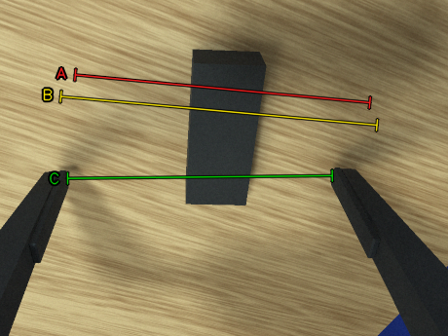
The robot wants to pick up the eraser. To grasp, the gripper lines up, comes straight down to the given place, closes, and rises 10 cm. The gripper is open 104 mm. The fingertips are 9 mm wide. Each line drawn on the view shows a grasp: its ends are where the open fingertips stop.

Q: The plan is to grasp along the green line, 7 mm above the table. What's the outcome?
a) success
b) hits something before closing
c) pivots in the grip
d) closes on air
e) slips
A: a
